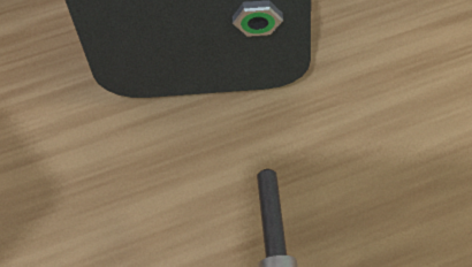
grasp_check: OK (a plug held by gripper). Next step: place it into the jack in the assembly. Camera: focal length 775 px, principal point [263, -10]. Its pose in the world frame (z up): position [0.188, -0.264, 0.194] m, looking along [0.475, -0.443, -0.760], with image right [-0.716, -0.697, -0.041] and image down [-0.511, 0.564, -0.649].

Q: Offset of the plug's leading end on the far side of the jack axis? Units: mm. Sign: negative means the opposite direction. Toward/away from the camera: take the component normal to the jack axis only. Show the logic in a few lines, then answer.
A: Leading end at [266, 171], jack at [257, 23]
Gap along the axis ≈ 30.0 mm
Pushed straight in, it lands at [258, 49]
Its miss has a component of 26.1 px farther from the camera
Scale that way ≈ 2.78 px/mm
Offset = 26.1 / 2.78 = 9.4 mm
Answer: 9.4

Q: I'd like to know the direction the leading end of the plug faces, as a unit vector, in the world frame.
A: [0.77, -0.64, 0.04]

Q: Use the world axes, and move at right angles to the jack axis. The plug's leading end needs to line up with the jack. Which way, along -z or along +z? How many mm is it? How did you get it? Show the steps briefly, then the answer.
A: Move right ≈ 0.3 mm, along [-0.68, -0.74, -0.01]
Move farther from the camera ≈ -9.4 mm, along [0.00, 0.00, -1.00]
z: 0.3 × -0.01 + -9.4 × -1.0 = 9.4 mm
Answer: +z, 9.4 mm

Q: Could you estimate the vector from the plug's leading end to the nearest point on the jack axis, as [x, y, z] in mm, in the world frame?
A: [-0.2, -0.3, 9.4]

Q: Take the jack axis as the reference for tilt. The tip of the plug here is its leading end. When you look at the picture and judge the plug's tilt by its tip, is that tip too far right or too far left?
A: The tip is too far left.

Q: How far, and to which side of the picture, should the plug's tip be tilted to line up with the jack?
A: 3° to the right
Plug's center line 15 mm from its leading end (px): [275, 246]
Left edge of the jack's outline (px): [247, 23]
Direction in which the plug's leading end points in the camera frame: [-0.11, -0.78, 0.62]
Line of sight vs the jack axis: 52 deg
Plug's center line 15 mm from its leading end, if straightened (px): [271, 245]
